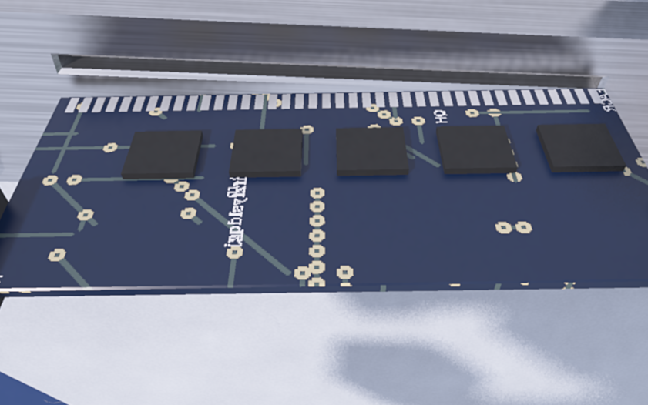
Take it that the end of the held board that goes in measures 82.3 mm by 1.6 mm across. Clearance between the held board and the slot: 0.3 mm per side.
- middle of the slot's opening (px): (335, 75)
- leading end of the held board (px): (331, 96)
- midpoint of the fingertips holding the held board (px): (333, 205)
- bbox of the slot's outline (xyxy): [65, 57, 595, 91]
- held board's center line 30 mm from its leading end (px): (334, 246)
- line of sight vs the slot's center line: 34°
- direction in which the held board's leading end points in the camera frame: [-0.01, -0.75, 0.66]
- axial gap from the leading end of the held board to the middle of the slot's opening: 0.2 cm
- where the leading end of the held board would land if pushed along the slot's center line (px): (331, 87)
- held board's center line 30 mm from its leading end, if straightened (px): (334, 246)
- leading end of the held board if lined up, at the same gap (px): (335, 84)
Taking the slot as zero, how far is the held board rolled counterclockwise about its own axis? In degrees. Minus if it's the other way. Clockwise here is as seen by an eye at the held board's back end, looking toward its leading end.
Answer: +4
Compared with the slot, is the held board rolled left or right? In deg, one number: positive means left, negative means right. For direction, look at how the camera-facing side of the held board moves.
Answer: +4
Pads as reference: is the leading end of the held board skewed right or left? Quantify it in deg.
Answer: 0°
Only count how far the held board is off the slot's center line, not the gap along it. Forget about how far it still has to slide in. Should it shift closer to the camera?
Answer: Yes
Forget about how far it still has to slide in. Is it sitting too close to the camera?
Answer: No
